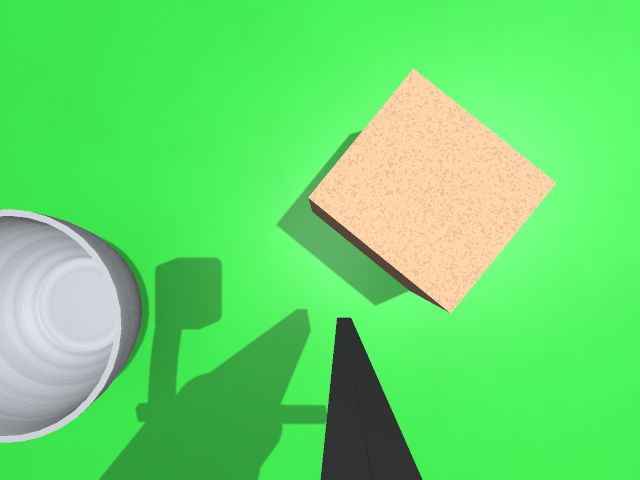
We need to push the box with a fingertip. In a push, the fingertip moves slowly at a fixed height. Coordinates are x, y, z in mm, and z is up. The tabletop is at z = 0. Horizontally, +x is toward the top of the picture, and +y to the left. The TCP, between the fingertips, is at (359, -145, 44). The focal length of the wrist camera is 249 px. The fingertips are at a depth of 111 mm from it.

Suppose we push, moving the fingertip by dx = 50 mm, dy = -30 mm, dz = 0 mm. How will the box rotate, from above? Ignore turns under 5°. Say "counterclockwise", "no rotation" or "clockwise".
no rotation

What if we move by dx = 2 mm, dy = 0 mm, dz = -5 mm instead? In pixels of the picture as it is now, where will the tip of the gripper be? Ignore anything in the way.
(342, 320)

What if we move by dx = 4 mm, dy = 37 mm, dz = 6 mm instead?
(256, 325)

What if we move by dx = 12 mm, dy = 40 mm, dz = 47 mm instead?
(201, 348)

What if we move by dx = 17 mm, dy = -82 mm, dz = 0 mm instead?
(528, 291)

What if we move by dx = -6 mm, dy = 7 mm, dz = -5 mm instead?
(326, 339)

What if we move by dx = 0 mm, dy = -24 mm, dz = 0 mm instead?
(397, 329)
